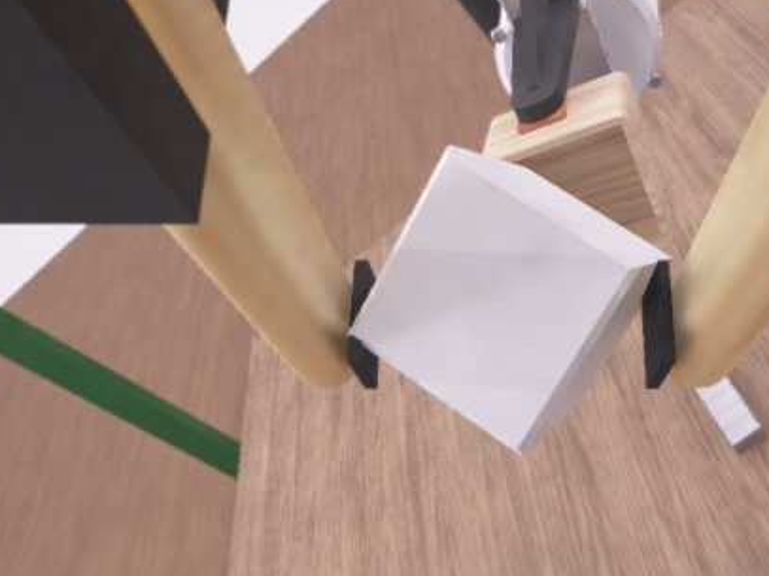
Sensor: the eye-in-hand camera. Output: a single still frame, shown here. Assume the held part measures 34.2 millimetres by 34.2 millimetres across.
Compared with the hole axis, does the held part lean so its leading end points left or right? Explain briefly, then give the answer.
Leading end at (554, 285)
30 mm back along its center line: (511, 296)
If it were straight, that would be at (543, 385)
The difference has a component of 39.1 px left
At about 5.88 px/mm, that's 39.1 / 5.88 = 6.6 mm
Its back end leans asin(6.6 / 30) = 13° that way, so its leading end points right
Answer: Right

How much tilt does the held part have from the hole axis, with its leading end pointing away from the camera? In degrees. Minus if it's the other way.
+31

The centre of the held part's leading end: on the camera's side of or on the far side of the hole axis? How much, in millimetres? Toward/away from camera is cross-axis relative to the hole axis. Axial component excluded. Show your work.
Leading end at (554, 285), hole at (576, 209)
Gap along the axis ≈ 41.6 mm
Pushed straight in, it lands at (565, 186)
Its miss has a component of 22.6 px towards the camera
Scale that way ≈ 3.63 px/mm
Offset = 22.6 / 3.63 = 6.2 mm
Answer: 6.2 mm to the camera's side

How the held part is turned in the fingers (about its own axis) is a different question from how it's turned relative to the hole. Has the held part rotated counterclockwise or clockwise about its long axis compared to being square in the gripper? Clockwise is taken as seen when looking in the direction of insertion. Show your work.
Across its leading end, its midline runs from (490, 244) to (620, 328)
Square in the fingers, that would run from (479, 284) to (633, 287)
So it's rolled about 31° clockwise
Answer: Clockwise

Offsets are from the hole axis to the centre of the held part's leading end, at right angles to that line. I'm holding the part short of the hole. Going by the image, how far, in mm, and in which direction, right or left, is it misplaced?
3.3 mm, left

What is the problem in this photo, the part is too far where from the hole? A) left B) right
A
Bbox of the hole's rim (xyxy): [483, 123, 666, 283]
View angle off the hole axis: 30°
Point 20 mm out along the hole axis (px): (572, 254)
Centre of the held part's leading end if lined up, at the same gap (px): (568, 311)
